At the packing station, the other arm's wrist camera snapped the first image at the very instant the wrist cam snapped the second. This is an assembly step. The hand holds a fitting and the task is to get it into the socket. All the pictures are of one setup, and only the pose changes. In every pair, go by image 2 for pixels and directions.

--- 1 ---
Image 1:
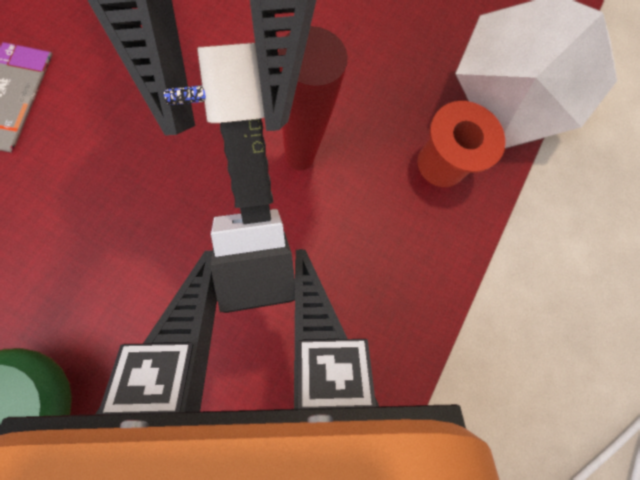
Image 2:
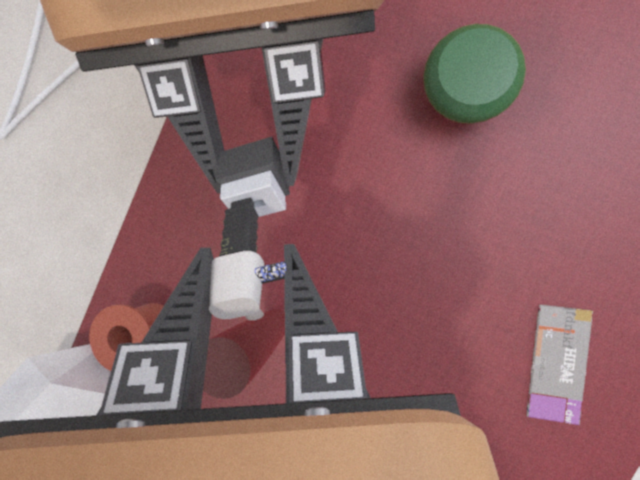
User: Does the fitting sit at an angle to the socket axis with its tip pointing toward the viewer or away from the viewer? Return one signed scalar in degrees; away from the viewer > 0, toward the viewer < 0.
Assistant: 6
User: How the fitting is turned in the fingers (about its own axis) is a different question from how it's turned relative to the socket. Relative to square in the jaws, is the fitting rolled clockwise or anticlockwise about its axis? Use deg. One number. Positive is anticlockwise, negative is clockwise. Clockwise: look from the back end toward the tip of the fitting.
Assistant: 15
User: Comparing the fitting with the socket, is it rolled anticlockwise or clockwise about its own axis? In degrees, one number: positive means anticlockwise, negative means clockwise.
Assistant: -3
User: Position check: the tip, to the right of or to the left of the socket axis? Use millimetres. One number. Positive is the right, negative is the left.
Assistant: -3.8
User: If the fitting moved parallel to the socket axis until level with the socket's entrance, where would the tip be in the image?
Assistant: [242, 201]
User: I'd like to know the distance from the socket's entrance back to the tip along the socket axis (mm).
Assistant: 0.3 mm

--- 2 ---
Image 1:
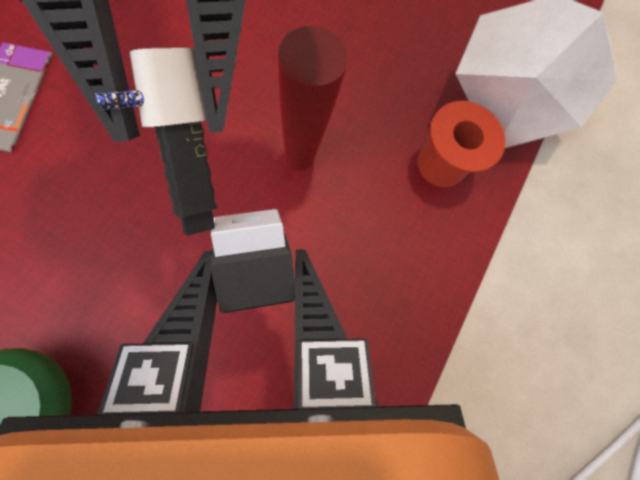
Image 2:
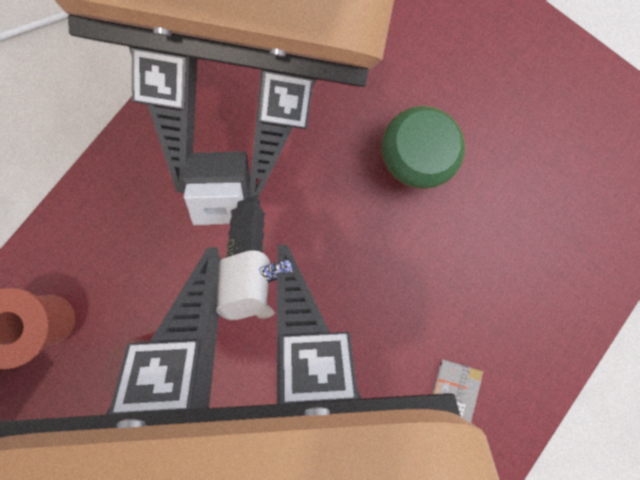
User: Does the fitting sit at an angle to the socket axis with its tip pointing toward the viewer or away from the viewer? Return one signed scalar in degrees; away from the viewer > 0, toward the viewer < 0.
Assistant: 0
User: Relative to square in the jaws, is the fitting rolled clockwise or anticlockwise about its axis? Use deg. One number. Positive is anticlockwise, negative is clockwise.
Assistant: 22
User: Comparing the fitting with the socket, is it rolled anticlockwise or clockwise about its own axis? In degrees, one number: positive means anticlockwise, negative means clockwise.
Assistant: 22
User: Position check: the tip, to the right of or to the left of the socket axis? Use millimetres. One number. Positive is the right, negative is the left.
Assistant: 10.9
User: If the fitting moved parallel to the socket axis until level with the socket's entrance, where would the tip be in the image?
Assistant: [248, 200]
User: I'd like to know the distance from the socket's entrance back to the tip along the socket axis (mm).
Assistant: 0.2 mm
